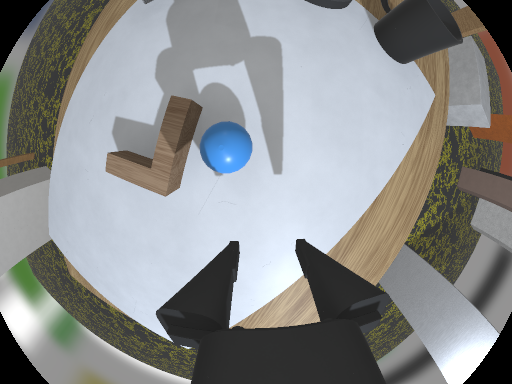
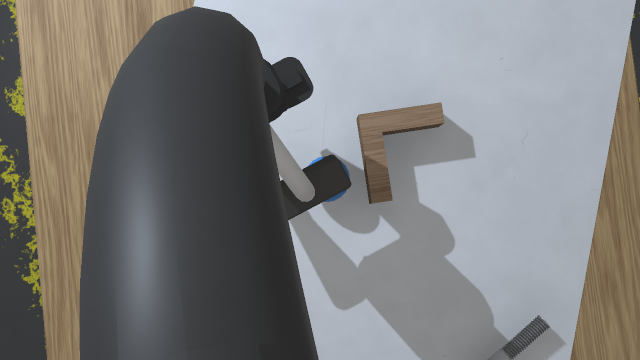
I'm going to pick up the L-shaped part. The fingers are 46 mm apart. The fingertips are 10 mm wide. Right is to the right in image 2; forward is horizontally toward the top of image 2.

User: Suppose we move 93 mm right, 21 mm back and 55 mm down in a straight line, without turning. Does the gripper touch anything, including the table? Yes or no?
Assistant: Yes
